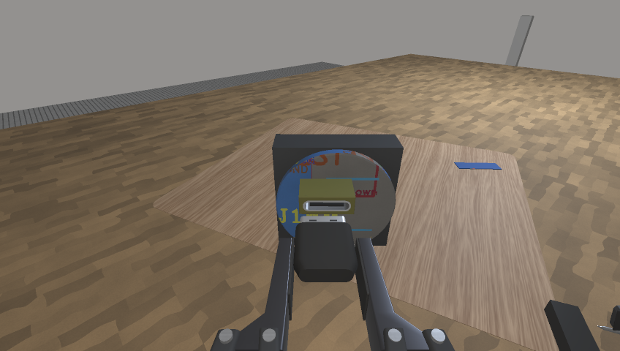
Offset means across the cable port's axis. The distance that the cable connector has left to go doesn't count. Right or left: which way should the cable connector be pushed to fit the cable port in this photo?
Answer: It should be pushed to the right.
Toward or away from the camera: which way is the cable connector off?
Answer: Away from the camera
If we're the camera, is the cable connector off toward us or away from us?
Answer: away from us
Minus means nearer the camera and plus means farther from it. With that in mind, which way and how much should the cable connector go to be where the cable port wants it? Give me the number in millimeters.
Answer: -2.0 mm
